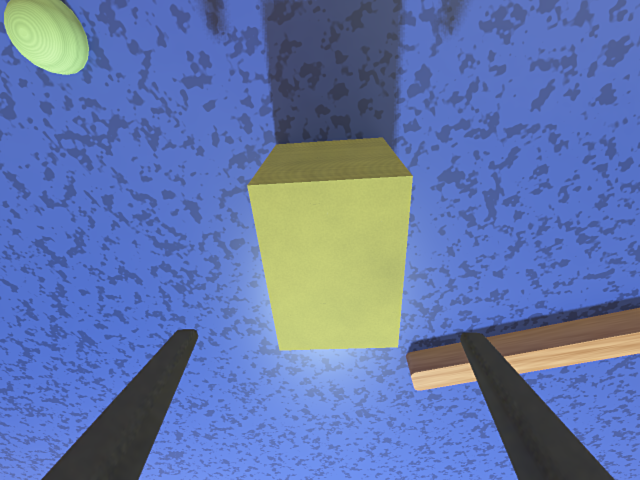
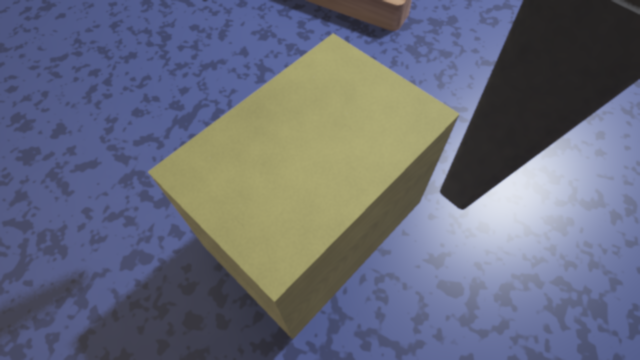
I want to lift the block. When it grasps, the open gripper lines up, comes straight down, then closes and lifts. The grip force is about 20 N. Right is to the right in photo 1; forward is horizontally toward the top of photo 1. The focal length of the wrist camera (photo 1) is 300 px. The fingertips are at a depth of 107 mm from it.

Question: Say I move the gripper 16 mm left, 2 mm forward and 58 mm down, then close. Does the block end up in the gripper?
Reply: No.

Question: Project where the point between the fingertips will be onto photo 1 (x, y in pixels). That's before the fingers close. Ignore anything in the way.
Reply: (297, 246)

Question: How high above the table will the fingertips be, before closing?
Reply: 50 mm
